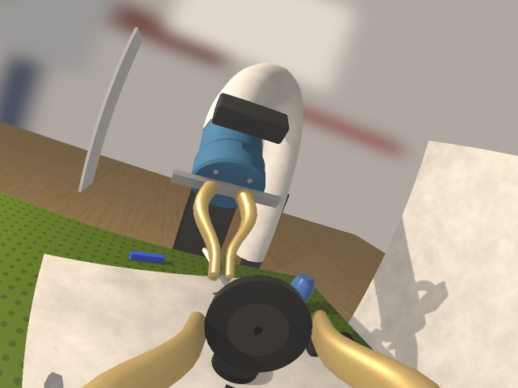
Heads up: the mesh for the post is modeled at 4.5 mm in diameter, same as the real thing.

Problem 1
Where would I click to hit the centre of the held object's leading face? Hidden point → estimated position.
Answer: [258, 321]

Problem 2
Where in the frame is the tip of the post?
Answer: [227, 284]

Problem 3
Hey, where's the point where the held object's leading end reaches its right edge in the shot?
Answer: [308, 320]

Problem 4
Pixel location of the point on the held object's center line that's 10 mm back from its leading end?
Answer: [258, 331]

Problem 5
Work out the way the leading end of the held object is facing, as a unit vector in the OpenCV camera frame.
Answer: [-0.01, 0.00, 1.00]

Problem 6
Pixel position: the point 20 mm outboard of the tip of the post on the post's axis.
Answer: [233, 293]

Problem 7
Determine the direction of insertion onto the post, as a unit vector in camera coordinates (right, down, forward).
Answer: [-0.32, 0.01, 0.95]

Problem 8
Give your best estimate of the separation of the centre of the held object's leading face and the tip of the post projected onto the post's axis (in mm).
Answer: 69.2

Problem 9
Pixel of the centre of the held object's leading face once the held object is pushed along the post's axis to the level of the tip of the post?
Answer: [228, 280]

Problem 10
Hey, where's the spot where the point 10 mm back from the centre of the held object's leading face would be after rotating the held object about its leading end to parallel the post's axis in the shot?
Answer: [265, 330]

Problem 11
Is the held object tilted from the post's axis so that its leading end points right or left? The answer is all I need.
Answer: right

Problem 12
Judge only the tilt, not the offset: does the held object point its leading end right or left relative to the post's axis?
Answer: right

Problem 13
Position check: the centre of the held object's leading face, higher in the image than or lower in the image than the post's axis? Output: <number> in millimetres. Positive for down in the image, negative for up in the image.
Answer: -2.6
